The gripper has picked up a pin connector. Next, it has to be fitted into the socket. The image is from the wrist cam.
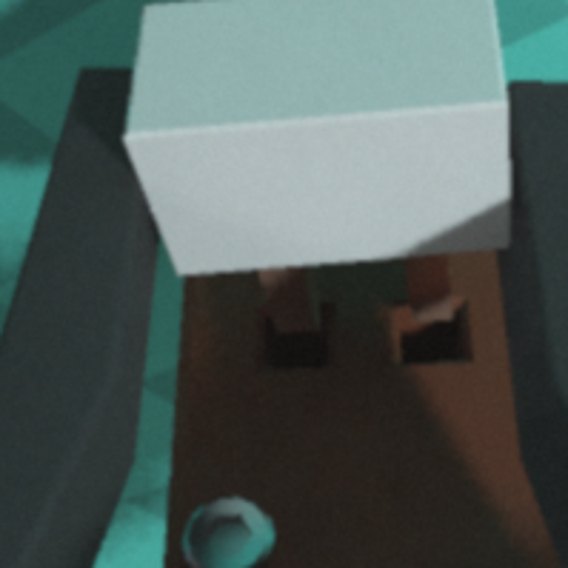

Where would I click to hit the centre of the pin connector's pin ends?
(364, 309)
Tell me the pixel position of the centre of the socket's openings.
(363, 333)
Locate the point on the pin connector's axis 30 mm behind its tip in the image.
(318, 67)
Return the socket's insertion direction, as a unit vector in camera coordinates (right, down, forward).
[-0.01, 0.62, 0.79]
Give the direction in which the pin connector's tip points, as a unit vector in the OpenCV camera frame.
[0.07, 0.61, 0.79]
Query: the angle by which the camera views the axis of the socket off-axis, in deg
33 degrees
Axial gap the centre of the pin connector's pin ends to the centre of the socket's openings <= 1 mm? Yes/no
Yes
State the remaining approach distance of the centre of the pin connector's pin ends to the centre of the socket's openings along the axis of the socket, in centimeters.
0.1 cm
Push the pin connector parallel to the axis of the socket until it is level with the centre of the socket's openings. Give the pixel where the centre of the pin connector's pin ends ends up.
(364, 313)
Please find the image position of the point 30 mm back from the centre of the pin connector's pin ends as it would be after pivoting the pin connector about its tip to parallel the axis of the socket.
(354, 65)
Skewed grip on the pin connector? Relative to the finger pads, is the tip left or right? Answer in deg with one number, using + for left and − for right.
-9
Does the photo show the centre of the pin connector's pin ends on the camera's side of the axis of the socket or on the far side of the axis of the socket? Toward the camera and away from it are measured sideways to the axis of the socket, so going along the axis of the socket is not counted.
Far side
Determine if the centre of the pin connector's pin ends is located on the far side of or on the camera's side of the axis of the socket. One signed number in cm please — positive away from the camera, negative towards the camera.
+0.2
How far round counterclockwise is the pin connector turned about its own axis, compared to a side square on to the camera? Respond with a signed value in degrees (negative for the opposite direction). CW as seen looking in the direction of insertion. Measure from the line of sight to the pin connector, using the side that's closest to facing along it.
-8
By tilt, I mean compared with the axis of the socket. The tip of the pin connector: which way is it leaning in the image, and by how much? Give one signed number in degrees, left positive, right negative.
-5°
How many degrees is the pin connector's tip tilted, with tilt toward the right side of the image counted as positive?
5°
